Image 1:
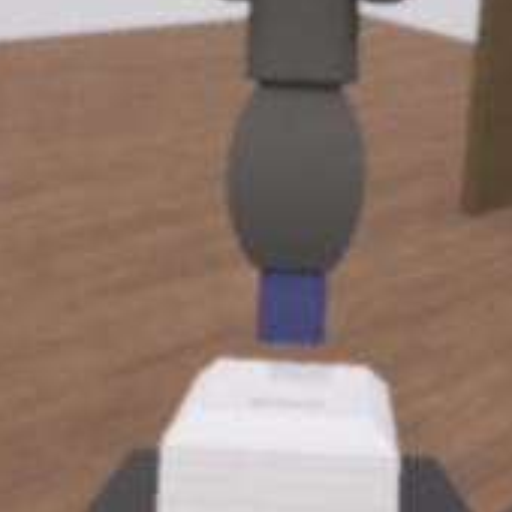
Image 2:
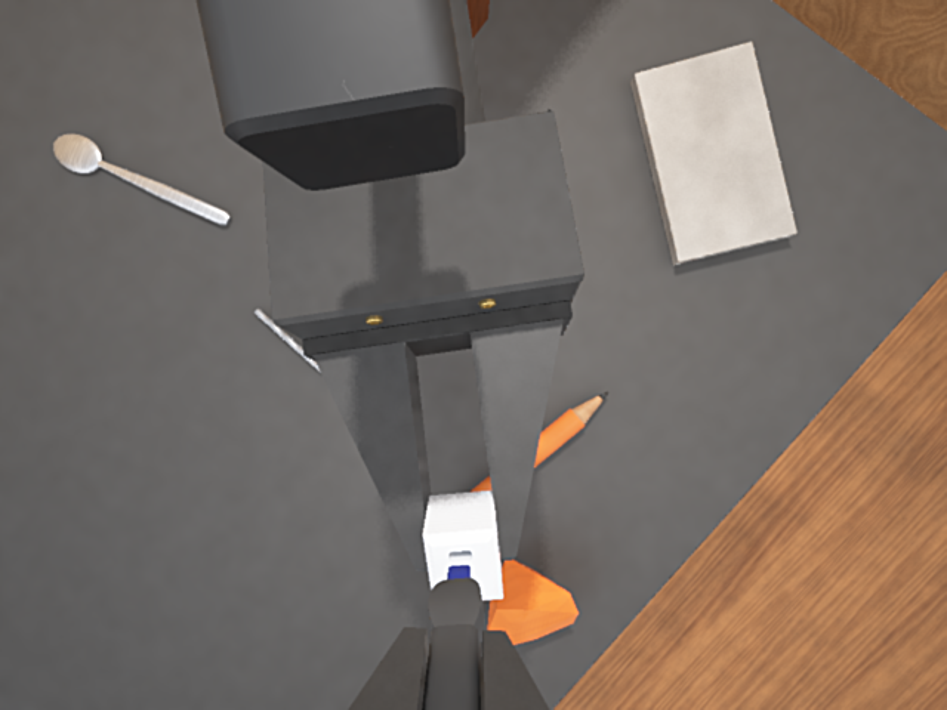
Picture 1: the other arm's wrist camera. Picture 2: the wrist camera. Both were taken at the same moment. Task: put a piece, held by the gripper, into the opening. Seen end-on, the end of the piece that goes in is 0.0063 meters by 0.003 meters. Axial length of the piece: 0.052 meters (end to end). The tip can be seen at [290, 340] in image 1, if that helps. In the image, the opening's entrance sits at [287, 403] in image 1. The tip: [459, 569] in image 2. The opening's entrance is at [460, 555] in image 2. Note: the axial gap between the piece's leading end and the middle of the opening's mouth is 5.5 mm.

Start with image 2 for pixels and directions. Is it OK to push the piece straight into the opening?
Yes. It's lined up and straight, so guide it straight in.

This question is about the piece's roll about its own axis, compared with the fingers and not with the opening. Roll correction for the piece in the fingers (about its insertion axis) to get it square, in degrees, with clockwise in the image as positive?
8°

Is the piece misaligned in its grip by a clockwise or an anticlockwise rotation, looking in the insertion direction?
Anticlockwise
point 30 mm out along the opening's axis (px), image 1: [300, 73]
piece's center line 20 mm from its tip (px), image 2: [456, 628]
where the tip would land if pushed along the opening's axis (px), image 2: [460, 555]
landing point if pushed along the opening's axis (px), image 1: [288, 403]
